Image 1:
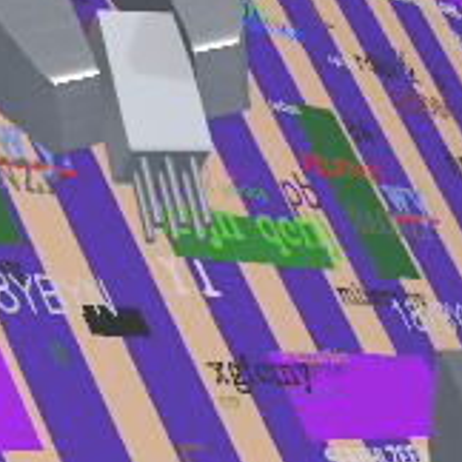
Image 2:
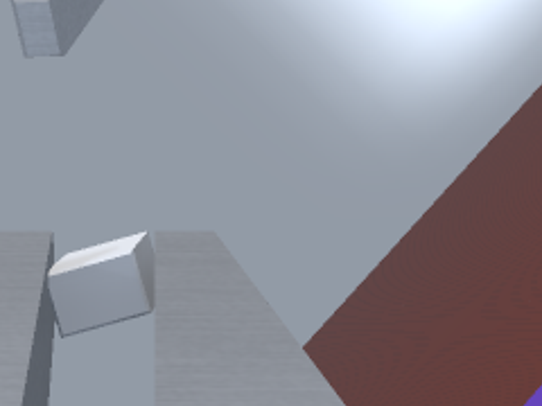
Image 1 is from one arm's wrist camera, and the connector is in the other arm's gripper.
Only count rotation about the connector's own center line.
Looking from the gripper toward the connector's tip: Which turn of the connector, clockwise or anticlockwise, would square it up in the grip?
clockwise
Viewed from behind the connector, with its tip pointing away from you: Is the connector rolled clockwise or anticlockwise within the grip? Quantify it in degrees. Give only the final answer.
anticlockwise, 16°
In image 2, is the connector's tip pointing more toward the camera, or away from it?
away
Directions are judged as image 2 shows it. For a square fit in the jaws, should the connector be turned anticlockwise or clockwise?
clockwise
